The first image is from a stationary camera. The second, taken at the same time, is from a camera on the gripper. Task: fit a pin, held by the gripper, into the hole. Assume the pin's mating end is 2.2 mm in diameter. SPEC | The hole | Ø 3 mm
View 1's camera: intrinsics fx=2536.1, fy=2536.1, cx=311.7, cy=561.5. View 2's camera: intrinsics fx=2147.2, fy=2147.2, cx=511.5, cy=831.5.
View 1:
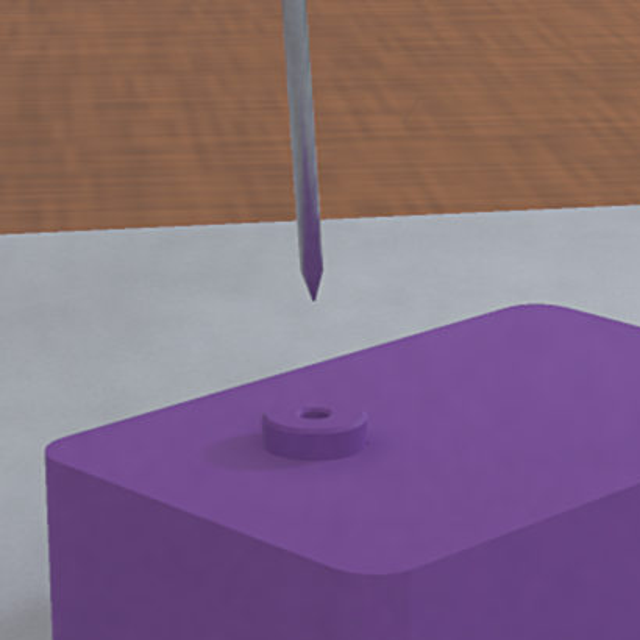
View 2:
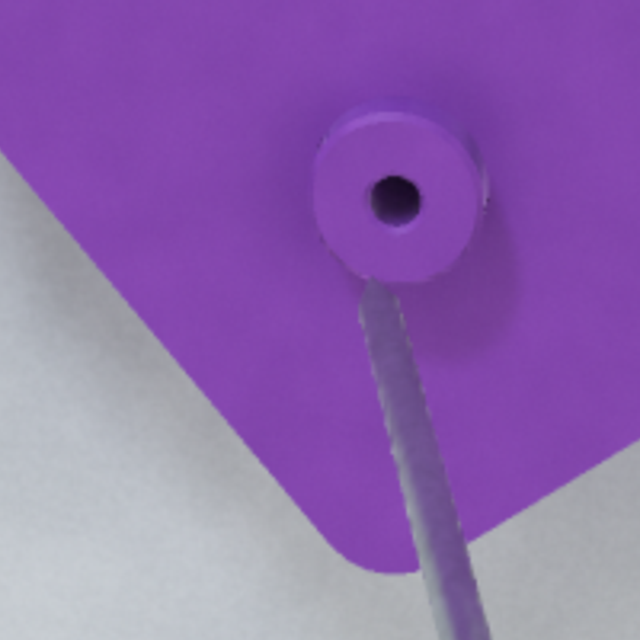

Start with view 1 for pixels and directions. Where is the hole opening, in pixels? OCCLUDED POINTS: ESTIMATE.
(314, 413)
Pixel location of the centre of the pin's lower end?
(313, 300)
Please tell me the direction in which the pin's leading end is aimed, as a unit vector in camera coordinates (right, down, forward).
[0.06, 0.81, 0.59]
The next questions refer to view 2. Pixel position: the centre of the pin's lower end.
(371, 279)
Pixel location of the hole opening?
(394, 203)
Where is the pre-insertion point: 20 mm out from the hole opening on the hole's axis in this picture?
(350, 345)
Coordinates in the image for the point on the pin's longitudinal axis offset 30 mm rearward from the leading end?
(456, 607)
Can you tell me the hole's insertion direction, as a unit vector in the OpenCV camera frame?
[0.07, -0.59, 0.81]
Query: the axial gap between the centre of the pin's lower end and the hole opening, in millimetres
11.3 mm
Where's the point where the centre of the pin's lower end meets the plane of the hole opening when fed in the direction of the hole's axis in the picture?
(394, 204)
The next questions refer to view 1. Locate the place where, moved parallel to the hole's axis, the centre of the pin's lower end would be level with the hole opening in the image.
(313, 413)
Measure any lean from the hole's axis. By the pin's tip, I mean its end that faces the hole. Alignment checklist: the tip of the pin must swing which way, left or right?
left
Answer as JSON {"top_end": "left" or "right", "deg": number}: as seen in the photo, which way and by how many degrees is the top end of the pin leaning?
{"top_end": "left", "deg": 3}
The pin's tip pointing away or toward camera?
away
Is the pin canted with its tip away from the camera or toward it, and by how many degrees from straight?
Tip away from the camera, 14°
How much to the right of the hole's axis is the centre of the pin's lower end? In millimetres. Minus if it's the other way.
-0.1
